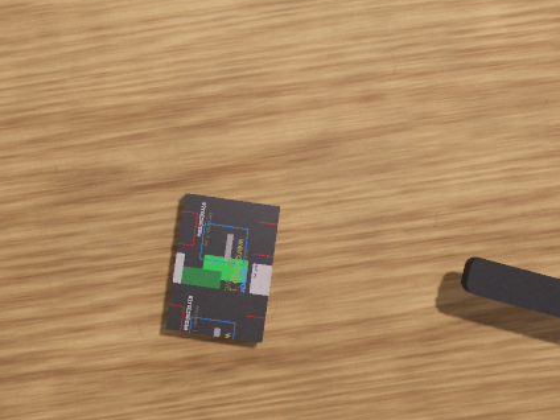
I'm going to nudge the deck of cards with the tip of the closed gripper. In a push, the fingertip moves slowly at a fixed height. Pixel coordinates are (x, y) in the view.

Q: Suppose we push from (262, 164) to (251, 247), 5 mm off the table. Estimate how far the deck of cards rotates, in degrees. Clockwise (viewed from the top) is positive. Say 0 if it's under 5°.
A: 14
